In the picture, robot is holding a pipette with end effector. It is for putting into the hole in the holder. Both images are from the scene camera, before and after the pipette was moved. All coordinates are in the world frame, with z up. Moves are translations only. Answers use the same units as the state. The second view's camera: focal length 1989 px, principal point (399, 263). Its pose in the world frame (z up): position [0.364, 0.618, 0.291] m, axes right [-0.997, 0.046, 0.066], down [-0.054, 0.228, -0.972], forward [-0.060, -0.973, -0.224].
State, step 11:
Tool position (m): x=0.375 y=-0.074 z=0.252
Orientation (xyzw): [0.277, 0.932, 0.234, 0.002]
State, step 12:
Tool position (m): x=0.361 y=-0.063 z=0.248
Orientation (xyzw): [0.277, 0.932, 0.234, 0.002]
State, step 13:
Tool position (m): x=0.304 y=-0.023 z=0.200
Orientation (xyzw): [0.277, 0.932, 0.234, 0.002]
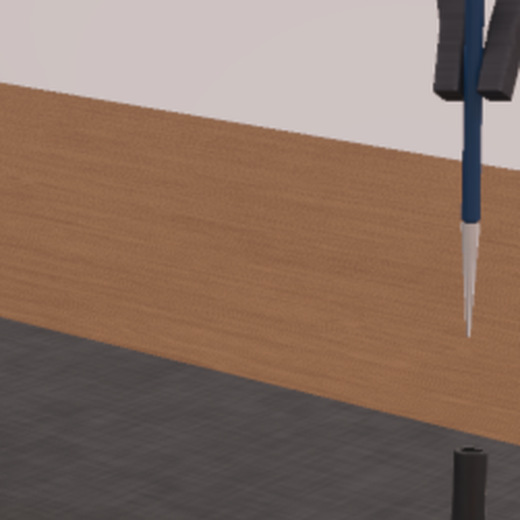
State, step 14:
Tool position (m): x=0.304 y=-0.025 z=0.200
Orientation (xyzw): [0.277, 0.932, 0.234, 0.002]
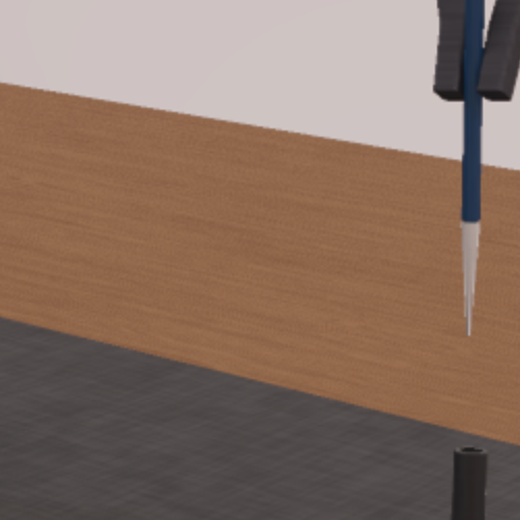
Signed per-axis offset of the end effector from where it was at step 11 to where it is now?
x=-0.071 y=0.049 z=-0.052
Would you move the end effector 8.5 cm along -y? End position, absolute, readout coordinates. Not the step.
x=0.304 y=-0.110 z=0.200
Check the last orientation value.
[0.277, 0.932, 0.234, 0.002]
